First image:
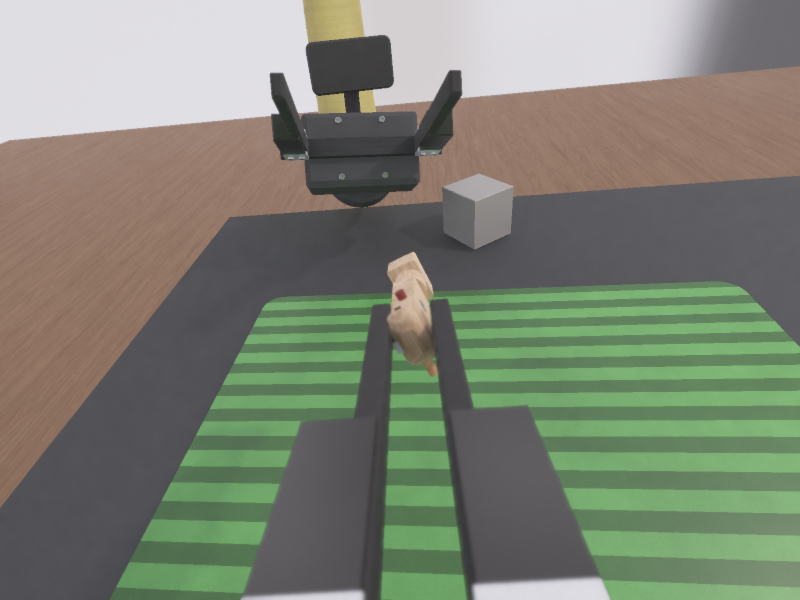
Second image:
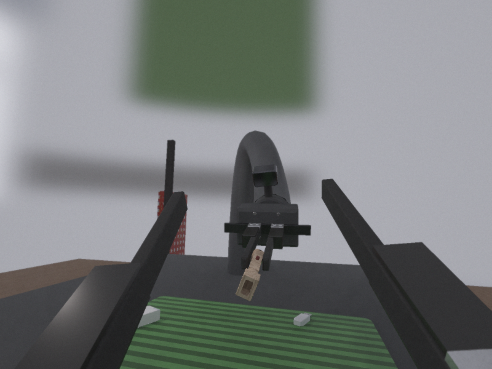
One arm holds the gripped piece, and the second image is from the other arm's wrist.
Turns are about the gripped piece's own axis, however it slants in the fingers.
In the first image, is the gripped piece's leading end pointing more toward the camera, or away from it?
away

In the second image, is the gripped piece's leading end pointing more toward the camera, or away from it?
toward

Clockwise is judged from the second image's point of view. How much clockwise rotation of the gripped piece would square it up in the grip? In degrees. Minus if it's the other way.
-22
